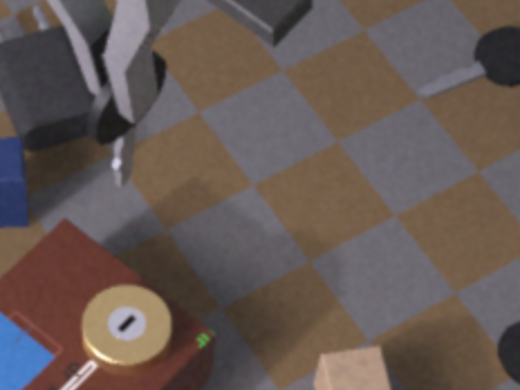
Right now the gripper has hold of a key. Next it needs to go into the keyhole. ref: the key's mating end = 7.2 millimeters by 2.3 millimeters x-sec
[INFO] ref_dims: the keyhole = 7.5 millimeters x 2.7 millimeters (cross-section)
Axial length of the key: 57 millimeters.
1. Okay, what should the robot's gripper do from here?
Tilt the key's tail end 3 degrees left and 2 degrees to the far side, pivoting on its tip. Roll it 2 degrees counterclockwise, as seen from its tail end. Shift the key 1.7 mm right and 1.7 mm to the far side. Then push it straight in.
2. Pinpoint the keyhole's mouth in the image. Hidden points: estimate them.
(126, 323)
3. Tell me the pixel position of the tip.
(120, 183)
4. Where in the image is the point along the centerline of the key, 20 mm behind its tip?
(123, 145)
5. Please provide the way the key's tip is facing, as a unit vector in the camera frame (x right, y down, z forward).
[-0.07, 0.37, 0.93]
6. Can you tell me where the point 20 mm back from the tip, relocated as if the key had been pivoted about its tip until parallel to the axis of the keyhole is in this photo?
(120, 143)
